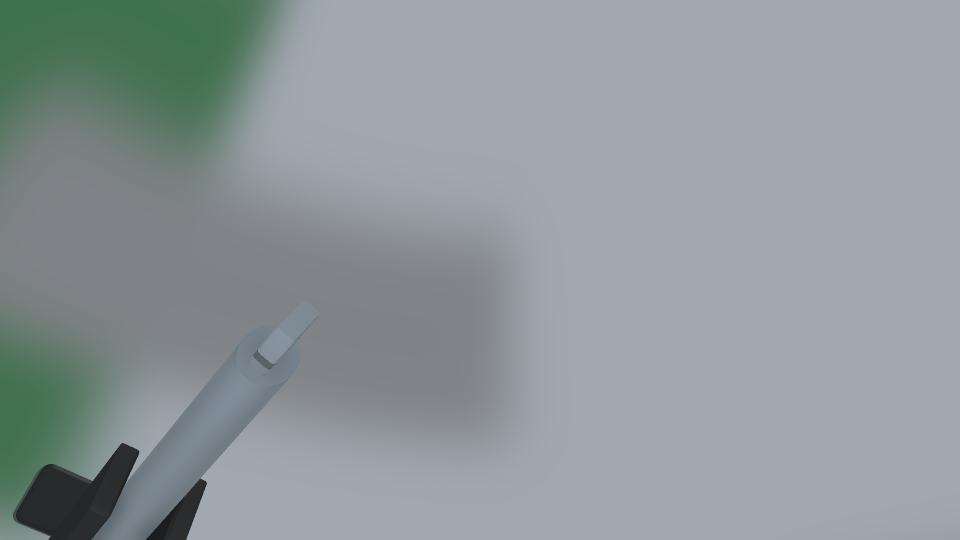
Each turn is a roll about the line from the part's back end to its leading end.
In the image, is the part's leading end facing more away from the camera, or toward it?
toward

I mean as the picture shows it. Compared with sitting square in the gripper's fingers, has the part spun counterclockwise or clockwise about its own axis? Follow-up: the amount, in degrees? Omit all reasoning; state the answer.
18 degrees clockwise

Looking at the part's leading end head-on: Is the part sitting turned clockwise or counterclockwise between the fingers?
clockwise

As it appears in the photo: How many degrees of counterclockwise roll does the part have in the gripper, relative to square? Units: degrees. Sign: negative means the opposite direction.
-18
